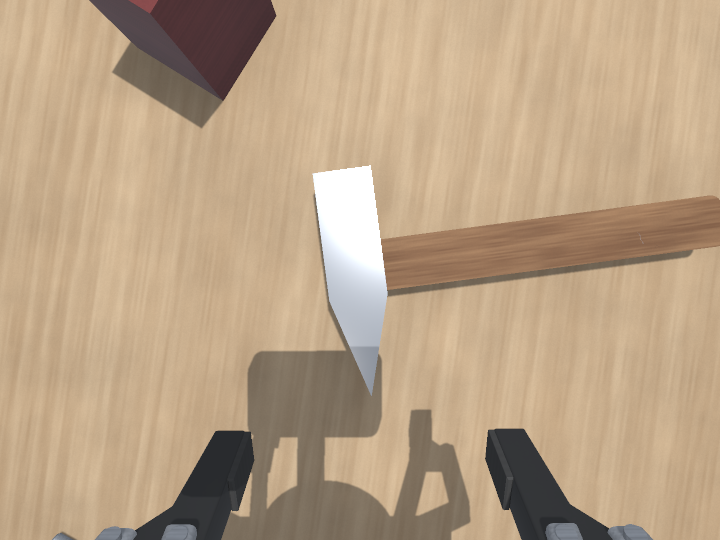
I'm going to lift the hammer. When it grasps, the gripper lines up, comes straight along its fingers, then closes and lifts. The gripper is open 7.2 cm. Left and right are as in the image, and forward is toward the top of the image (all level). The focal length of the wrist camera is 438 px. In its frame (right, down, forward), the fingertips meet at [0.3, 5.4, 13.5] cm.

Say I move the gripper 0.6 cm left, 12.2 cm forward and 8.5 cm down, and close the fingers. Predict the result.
The fingers miss it, and close on air.

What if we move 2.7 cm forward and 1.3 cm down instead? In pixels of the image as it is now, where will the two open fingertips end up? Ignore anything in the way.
[263, 349] and [475, 347]

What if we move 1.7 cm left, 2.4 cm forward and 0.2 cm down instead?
[200, 367] and [429, 365]
